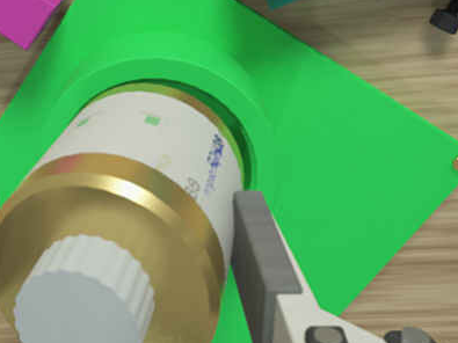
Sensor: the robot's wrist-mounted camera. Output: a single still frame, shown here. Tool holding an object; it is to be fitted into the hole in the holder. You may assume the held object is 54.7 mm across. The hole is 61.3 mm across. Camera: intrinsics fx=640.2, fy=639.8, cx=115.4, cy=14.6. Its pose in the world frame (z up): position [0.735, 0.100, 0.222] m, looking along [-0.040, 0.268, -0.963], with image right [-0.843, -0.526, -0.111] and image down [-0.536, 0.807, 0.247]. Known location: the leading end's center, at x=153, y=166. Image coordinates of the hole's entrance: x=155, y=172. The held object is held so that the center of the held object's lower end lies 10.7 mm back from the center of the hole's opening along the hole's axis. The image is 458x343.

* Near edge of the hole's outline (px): x=165, y=83
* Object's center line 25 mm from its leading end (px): x=131, y=210
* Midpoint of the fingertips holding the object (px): x=115, y=226
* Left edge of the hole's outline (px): x=62, y=160
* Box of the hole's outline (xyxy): [62, 83, 252, 255]
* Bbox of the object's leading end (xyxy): [74, 87, 237, 239]
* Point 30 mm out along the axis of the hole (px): x=149, y=225
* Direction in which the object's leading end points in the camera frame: [0.28, -0.25, 0.93]
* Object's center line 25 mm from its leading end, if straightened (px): x=147, y=210
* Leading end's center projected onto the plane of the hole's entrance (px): x=154, y=150
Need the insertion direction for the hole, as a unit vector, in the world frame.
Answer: [0.00, 0.00, -1.00]
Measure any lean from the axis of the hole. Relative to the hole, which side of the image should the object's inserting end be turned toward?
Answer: Left
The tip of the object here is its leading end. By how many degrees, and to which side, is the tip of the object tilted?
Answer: 10° to the right
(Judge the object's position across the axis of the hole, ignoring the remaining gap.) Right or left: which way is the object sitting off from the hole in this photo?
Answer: left
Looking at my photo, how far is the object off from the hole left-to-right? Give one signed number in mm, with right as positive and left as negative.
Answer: -1.0 mm
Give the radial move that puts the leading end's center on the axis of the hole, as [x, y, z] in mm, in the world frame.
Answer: [-4.5, 6.6, 0.0]
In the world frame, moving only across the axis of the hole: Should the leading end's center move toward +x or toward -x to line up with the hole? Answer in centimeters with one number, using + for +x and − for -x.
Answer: -0.45
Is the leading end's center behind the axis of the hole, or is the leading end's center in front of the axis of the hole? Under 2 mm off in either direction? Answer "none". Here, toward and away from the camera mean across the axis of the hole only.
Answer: In front
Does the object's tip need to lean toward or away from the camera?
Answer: It needs to lean away from the camera.
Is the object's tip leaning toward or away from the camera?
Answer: It's leaning toward the camera.
